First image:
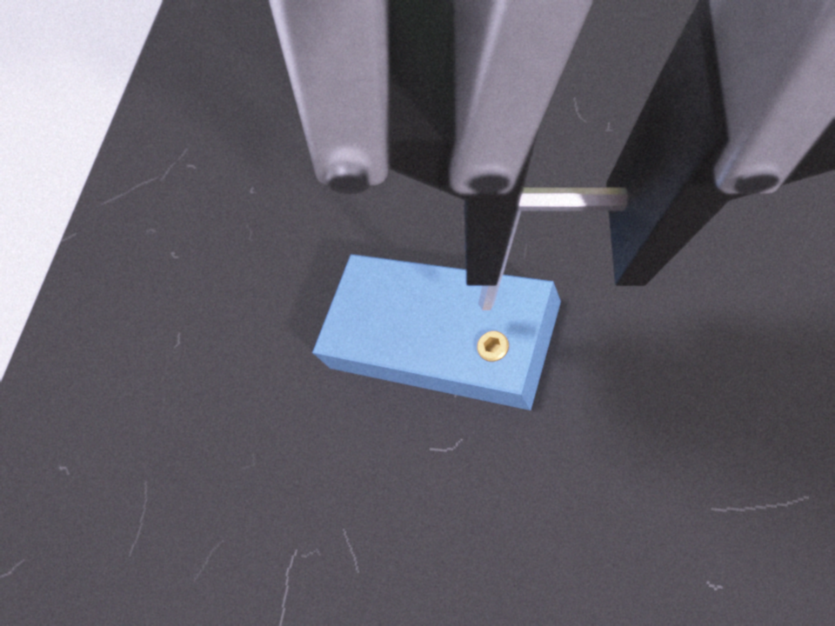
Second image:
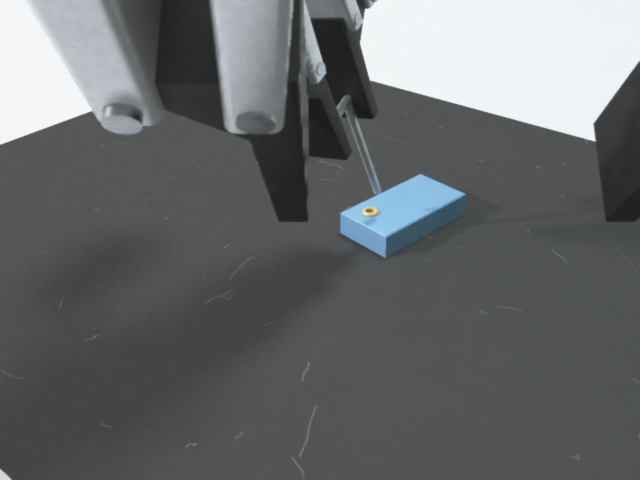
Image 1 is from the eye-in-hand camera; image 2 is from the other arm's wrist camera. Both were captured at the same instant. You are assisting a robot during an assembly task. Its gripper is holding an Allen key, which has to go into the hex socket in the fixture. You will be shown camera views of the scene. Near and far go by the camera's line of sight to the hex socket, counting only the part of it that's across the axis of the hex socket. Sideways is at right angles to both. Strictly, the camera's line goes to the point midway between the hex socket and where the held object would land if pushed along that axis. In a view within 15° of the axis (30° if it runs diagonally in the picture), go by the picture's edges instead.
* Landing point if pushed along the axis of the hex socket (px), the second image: [377, 214]
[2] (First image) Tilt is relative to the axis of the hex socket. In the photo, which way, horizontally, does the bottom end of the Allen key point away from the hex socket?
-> Left
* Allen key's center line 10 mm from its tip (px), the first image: [490, 287]
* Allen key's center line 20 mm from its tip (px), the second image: [365, 156]
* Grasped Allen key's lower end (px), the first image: [486, 303]
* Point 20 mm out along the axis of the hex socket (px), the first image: [467, 304]
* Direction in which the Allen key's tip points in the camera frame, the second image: [0.30, 0.66, 0.68]
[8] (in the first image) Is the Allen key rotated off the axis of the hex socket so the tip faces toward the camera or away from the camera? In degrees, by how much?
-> 16.3° away
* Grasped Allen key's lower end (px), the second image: [377, 191]
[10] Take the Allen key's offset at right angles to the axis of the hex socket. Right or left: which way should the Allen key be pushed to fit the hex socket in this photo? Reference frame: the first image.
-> It should be pushed to the left.
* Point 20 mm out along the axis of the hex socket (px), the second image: [370, 169]
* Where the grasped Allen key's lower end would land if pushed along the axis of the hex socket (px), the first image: [498, 326]
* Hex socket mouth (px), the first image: [492, 344]
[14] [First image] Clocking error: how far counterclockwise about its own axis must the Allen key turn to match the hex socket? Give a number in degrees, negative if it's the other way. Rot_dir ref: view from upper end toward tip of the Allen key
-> -17.5
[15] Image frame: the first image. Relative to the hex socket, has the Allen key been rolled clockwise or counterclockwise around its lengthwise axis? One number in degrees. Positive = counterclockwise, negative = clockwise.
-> +17.5
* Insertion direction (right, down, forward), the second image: [0.01, 0.84, 0.55]
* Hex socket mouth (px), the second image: [369, 210]
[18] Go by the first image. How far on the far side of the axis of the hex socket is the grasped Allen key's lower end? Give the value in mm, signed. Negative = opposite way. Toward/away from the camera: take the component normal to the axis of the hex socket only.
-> +3.2
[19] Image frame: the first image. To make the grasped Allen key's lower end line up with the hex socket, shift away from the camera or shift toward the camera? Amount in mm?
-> 3.2 mm toward
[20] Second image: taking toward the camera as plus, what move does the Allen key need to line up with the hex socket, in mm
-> -3.3 mm
